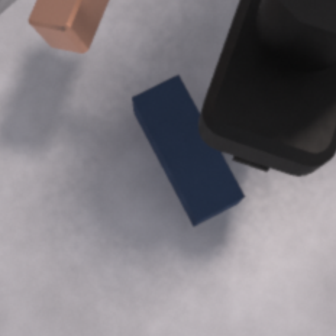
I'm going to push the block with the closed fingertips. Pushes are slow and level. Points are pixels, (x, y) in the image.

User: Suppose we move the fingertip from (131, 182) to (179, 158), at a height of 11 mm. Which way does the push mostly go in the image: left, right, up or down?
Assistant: right

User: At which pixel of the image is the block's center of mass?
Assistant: (186, 152)

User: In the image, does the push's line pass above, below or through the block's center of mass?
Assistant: Through it

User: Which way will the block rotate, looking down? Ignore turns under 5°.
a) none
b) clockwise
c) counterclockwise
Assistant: a
